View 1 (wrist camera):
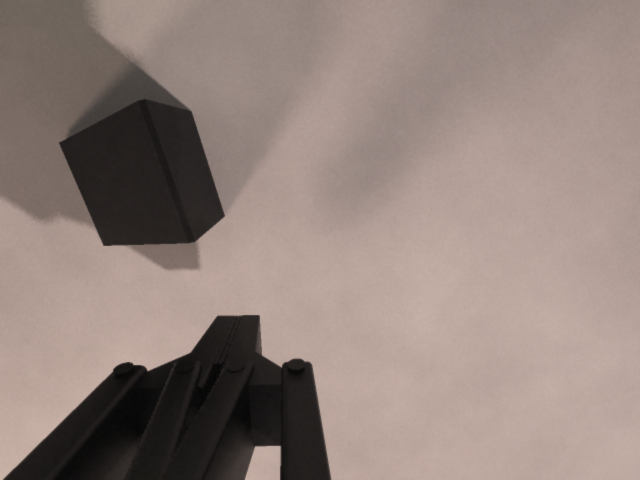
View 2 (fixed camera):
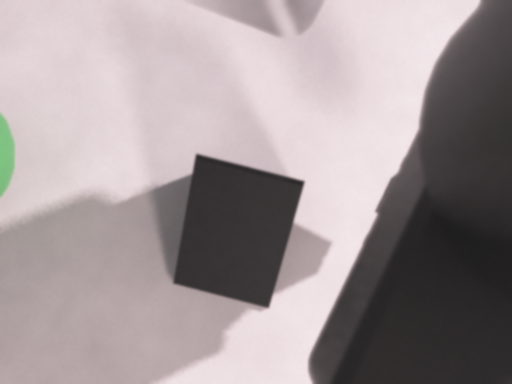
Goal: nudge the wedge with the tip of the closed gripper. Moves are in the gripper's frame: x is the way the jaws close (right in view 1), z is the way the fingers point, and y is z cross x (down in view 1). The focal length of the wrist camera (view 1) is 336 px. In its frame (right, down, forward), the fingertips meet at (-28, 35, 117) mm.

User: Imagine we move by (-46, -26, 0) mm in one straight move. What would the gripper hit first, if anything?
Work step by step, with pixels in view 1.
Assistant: Path of the gripper's tip: (240, 339) to (90, 272)
Height above the table: 30 mm to 30 mm
Nothing is in the way.
Answer: Nothing

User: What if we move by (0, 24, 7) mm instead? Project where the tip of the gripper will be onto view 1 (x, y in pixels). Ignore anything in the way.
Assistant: (248, 382)
